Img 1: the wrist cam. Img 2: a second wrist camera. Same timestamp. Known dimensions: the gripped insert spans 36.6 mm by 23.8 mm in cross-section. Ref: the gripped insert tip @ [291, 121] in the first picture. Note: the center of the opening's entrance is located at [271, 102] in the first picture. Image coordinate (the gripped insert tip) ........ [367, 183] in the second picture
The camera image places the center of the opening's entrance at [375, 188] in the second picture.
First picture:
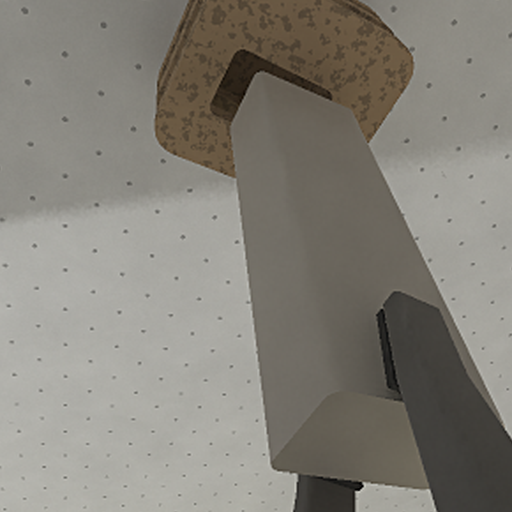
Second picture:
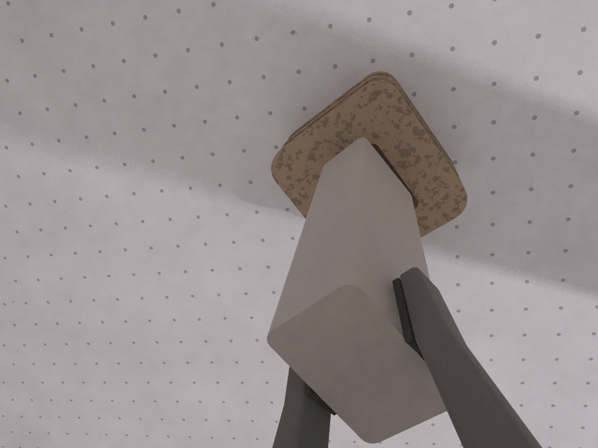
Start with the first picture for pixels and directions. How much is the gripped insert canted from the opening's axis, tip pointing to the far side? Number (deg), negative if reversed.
-1
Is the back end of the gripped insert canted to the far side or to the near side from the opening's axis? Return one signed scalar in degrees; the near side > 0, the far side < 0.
-1
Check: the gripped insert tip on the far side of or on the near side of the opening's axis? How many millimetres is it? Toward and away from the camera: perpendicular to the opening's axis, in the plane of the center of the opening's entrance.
far side, 5 mm
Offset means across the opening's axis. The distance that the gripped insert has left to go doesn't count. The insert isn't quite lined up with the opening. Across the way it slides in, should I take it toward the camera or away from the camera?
toward
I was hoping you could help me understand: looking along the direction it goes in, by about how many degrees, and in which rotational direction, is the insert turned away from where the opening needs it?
2° counterclockwise
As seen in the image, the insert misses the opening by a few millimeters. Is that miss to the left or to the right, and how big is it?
To the right, 4 mm
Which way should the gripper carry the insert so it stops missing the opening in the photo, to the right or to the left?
It should carry it to the left.
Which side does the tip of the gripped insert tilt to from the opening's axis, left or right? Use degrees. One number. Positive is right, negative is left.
1
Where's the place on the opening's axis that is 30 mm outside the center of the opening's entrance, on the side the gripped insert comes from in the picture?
[284, 145]
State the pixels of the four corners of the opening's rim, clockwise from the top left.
[238, 46], [335, 94], [300, 151], [206, 111]
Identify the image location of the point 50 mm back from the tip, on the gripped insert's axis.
[318, 210]
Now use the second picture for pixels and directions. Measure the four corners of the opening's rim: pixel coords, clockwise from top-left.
[330, 171], [374, 141], [421, 205], [376, 231]
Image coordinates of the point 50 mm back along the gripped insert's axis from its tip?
[365, 230]
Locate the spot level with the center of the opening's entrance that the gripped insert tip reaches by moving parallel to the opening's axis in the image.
[367, 177]
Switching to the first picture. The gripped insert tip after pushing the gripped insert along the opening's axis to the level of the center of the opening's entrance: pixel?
[288, 110]
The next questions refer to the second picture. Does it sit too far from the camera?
No.
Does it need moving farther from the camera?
Yes.
